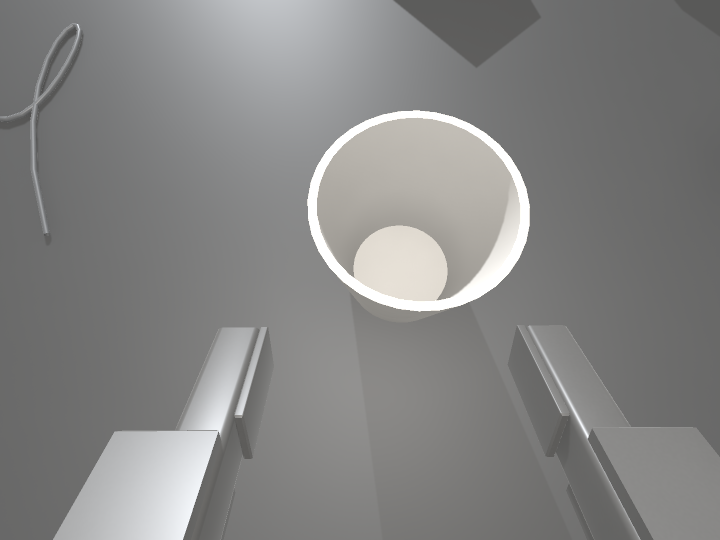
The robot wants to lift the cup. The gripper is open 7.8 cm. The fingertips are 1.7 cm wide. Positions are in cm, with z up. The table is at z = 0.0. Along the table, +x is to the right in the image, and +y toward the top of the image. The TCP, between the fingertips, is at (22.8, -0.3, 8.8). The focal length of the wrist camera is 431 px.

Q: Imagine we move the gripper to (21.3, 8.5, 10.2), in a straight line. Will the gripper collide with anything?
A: No.

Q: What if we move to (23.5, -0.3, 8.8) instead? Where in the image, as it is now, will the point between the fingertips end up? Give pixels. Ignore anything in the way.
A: (412, 345)

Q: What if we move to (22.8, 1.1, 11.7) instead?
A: (397, 278)

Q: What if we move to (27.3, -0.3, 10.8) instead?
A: (556, 334)

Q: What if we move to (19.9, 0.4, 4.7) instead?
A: (313, 342)
